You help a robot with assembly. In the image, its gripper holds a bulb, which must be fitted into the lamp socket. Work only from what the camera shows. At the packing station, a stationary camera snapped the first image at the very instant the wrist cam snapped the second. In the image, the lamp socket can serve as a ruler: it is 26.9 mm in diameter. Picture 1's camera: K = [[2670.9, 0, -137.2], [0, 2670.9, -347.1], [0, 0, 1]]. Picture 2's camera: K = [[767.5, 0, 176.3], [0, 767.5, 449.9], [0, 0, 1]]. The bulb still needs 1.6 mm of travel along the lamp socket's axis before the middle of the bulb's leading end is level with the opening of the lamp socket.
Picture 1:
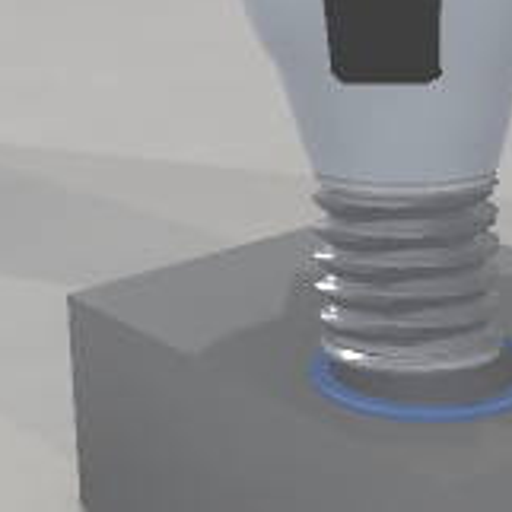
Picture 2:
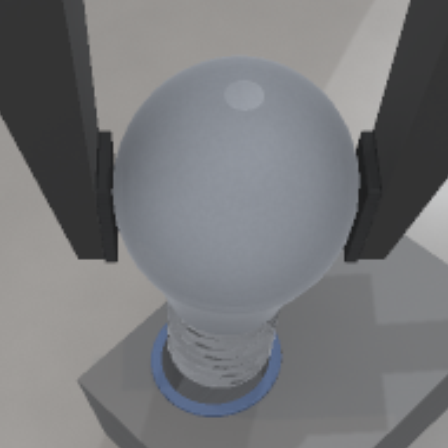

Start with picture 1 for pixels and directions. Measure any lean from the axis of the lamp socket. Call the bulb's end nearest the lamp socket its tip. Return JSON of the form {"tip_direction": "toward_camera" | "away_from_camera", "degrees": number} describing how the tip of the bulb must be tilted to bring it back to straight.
{"tip_direction": "away_from_camera", "degrees": 7}
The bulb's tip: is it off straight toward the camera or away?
Toward, by 7°.
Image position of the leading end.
[411, 351]
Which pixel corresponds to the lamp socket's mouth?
[426, 365]
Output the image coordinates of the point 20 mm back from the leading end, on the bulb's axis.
[405, 207]
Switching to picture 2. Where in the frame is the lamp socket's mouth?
[215, 355]
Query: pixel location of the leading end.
[219, 344]
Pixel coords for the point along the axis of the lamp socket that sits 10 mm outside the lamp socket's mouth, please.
[211, 334]
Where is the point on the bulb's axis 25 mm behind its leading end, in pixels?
[225, 285]
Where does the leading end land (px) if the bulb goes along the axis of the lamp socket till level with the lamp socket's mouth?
[219, 347]
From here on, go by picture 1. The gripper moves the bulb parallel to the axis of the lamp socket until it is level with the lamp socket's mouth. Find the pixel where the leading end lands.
[411, 362]
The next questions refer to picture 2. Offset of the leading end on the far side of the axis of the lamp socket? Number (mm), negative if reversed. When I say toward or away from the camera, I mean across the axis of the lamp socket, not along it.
1.9
